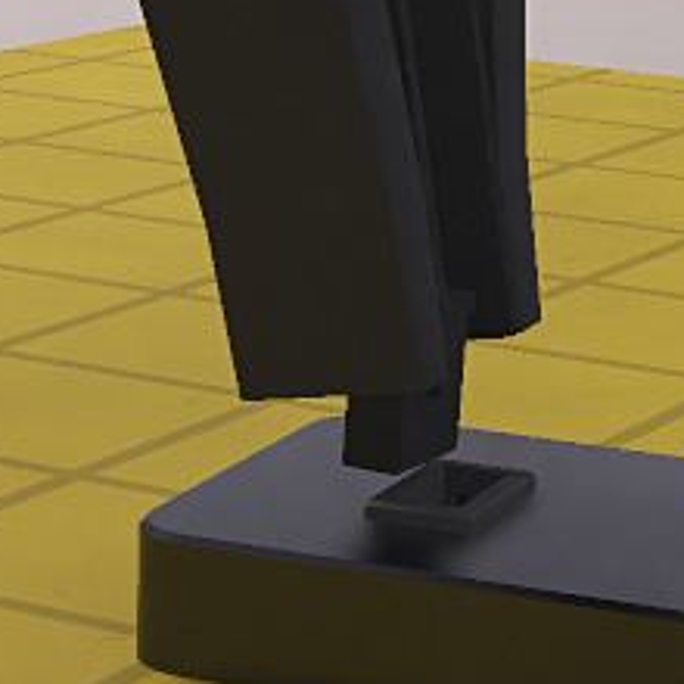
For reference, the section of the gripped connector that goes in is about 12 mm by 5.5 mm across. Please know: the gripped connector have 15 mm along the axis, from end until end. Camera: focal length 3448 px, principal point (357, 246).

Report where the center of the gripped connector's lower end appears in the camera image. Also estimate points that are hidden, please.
(400, 458)
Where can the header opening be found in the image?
(451, 485)
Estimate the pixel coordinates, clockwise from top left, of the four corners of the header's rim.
(391, 498), (445, 464), (510, 473), (459, 507)
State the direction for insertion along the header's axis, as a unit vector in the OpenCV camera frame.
[-0.03, 0.98, 0.20]
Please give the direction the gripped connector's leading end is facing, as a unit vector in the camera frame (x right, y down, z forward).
[-0.07, 0.98, 0.19]
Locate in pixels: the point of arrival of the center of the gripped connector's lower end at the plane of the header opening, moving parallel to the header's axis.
(399, 479)
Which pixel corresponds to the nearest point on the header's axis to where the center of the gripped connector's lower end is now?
(452, 464)
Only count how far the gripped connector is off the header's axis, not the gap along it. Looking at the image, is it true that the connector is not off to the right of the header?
Yes
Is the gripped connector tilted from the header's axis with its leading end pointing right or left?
left
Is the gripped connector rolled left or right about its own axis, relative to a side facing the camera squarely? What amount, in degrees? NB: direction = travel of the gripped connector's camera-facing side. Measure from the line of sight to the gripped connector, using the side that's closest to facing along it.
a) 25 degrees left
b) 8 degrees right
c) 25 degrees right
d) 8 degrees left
a
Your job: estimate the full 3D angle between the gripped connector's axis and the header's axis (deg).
2
